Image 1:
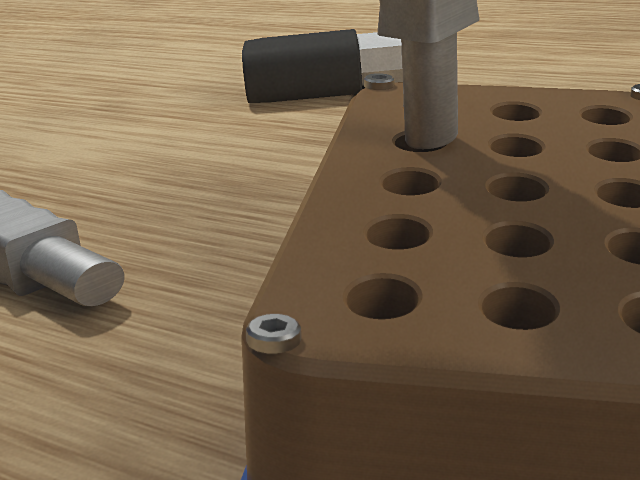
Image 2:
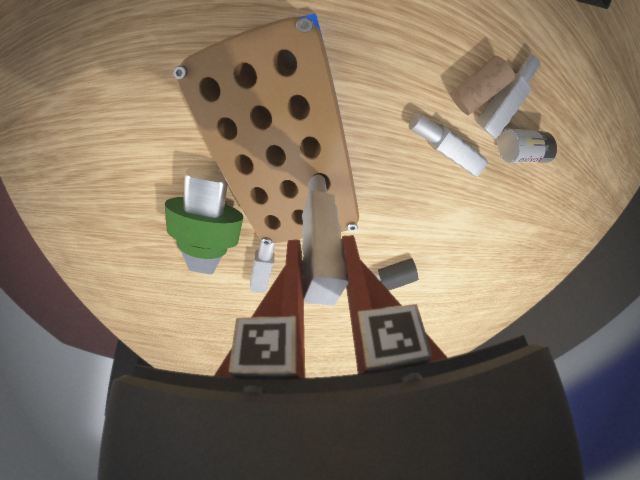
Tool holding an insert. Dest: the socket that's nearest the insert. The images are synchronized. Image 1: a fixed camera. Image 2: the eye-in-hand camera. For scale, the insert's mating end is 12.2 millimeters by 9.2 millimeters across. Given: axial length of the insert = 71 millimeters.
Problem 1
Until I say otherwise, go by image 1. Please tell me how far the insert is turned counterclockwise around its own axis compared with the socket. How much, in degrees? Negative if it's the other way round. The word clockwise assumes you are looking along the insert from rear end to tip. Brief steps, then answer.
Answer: Across its tip, its midline runs from (413, 134) to (450, 142)
Matched to the socket, that would run from (409, 138) to (454, 137)
So it's rolled about 29° clockwise
Answer: -29

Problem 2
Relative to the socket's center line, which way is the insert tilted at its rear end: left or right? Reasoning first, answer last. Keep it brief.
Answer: Tip at (431, 138)
20 mm back along its center line: (429, 36)
If it were straight, that would be at (435, 34)
The difference has a component of 6.7 px left
At about 5.46 px/mm, that's 6.7 / 5.46 = 1.2 mm
Its rear end leans asin(1.2 / 20) = 3° that way, so its tip points right
Answer: Left

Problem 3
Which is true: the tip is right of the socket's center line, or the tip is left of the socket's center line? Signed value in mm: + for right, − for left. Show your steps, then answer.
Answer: Tip at (431, 138), socket at (420, 140)
Gap along the axis ≈ 0.8 mm
Pushed straight in, it lands at (431, 142)
Its miss has a component of 11.4 px right
Scale that way ≈ 5.2 px/mm
Offset = 11.4 / 5.2 = 2.2 mm
Answer: 2.2

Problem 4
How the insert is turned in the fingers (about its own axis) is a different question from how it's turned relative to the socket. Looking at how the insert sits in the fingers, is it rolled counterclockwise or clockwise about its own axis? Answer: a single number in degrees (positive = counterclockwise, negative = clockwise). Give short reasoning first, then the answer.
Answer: Across its tip, its midline runs from (413, 134) to (450, 142)
Square in the fingers, that would run from (410, 136) to (453, 139)
So it's rolled about 19° clockwise
Answer: -19

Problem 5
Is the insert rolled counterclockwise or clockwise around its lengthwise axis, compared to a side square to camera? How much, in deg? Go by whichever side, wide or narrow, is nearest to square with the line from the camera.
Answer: Clockwise, 34°

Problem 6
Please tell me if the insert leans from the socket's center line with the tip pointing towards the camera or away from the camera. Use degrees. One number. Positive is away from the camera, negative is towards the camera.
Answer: 4

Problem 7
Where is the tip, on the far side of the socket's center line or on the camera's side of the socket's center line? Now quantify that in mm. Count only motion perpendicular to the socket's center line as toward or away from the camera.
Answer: Camera's side, 0.9 mm

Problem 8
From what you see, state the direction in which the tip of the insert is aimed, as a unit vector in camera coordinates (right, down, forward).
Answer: [0.07, 0.89, 0.46]

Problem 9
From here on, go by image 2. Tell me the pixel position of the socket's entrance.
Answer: (320, 183)

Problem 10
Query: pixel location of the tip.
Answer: (316, 183)

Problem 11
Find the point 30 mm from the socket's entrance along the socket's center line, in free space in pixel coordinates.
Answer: (321, 220)

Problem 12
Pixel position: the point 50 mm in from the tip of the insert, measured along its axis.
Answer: (321, 249)

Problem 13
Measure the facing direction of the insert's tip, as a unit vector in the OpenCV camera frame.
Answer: [-0.05, -0.69, 0.73]

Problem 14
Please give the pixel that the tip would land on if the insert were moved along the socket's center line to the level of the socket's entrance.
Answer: (316, 182)

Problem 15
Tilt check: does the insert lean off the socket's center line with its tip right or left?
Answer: Left

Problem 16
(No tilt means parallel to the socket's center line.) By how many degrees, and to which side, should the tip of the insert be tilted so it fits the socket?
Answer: 2° to the right
